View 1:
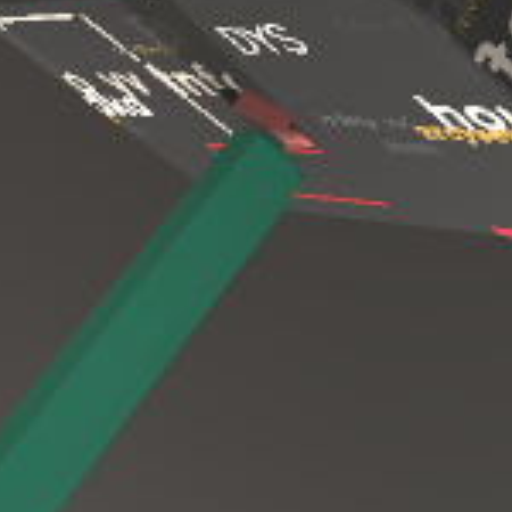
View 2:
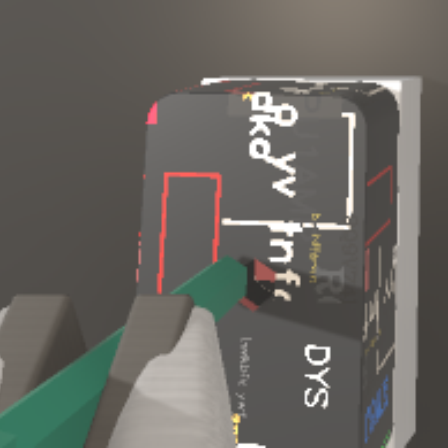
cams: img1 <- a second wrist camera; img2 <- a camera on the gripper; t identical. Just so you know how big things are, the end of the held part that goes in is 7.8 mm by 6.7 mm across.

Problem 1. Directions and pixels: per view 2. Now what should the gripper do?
Swing the held part's tail end 8° left and 5° toward the bottom of the picture, pivoting on its tip. Move the held part 4 mm right and 1 mm toward the bottom of the picture. Then slide it straight in.
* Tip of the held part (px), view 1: (272, 152)
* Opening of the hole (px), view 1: (258, 110)
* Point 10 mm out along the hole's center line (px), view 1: (205, 209)
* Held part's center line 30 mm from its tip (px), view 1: (51, 438)
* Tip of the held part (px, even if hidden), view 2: (226, 280)
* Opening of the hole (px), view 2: (254, 285)
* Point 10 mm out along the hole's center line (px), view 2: (230, 304)
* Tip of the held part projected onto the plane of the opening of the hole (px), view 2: (231, 277)
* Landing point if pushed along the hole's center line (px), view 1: (281, 134)

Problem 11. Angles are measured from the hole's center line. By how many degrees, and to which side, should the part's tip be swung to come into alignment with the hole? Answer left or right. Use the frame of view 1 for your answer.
10 degrees, left
